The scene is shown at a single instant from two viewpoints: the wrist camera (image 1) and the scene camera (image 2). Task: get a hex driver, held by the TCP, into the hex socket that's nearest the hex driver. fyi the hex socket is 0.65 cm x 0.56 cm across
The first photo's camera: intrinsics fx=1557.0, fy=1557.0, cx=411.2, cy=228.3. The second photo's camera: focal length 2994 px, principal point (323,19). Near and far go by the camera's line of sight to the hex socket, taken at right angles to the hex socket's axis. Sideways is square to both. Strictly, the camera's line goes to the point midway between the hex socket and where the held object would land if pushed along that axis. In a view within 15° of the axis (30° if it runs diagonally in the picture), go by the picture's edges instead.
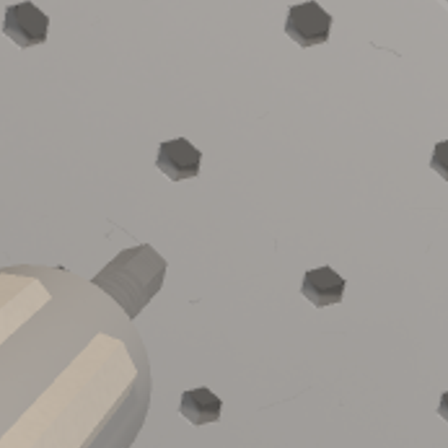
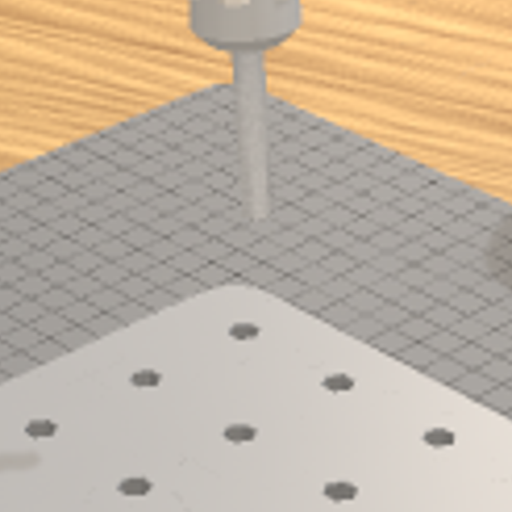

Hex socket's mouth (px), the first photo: (178,160)
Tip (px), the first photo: (142,267)
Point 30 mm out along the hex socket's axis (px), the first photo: (138,237)
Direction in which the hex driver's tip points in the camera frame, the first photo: [0.08, -0.23, 0.97]
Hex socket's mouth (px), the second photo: (239,432)
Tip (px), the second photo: (258,215)
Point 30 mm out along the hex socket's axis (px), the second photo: (239,293)
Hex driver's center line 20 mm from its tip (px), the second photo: (251,112)
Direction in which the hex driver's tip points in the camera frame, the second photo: [0.05, 0.95, 0.30]
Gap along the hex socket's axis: 45 mm
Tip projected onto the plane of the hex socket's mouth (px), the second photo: (257,427)
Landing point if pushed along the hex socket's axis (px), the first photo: (201,146)
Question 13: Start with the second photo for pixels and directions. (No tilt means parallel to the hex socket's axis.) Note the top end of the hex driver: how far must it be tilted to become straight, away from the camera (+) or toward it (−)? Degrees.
-6.9°
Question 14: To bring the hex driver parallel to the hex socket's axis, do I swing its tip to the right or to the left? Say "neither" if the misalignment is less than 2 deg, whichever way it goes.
Left
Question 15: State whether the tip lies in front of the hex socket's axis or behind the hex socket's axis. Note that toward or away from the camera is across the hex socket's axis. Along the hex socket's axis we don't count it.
Behind
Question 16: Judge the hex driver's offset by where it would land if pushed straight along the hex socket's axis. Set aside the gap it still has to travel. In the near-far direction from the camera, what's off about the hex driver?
It's too far from the camera.
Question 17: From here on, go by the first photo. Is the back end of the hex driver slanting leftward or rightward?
It slants leftward.
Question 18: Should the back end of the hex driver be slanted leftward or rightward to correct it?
It should be slanted rightward.
